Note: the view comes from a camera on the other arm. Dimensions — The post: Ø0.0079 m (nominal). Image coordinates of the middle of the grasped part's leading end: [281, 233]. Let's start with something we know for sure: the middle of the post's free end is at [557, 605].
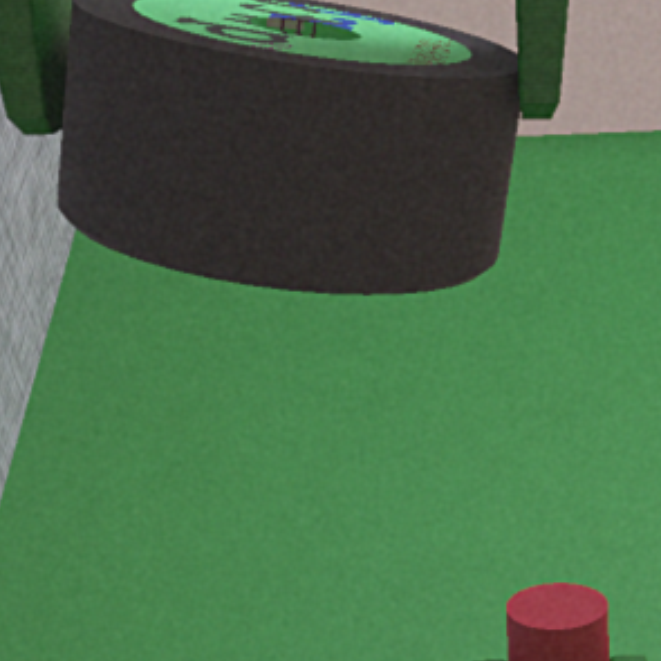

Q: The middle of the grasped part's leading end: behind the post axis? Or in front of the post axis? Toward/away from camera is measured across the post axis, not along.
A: behind
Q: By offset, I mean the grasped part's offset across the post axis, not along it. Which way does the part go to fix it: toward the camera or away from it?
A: Toward the camera, 16.2 mm.
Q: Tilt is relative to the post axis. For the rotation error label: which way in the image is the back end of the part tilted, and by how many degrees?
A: Right, 10°
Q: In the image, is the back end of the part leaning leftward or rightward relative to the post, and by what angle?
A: Rightward, 10°
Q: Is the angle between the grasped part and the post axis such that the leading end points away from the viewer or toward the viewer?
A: toward
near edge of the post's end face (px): [561, 629]
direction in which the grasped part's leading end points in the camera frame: [-0.17, 0.94, 0.30]
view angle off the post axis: 63 deg
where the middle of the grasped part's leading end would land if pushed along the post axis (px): [304, 533]
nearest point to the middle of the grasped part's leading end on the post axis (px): [548, 282]
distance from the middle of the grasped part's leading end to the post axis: 2.56 cm
